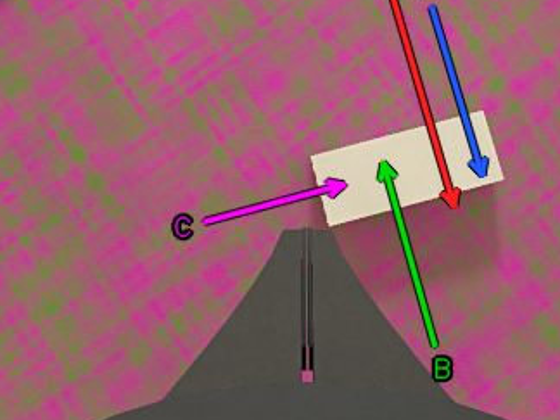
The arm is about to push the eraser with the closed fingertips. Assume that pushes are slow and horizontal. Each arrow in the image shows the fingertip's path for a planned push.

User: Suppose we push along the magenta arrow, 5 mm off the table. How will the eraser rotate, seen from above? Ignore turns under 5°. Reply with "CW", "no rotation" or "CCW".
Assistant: no rotation
